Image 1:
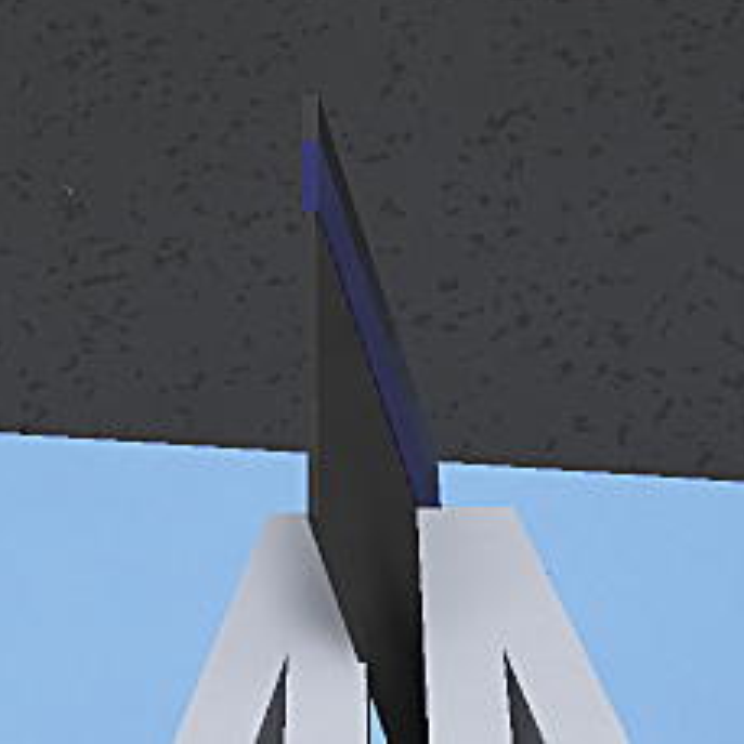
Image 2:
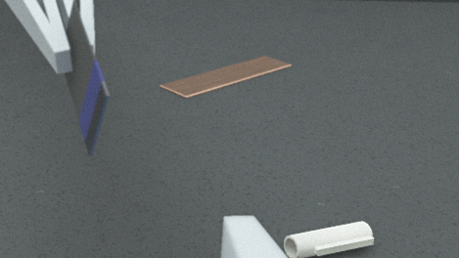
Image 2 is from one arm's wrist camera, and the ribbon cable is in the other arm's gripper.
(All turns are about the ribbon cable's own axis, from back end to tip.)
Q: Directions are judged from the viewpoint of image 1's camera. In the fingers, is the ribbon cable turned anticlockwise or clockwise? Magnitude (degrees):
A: anticlockwise, 14.3°
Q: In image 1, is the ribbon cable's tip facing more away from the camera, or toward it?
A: away
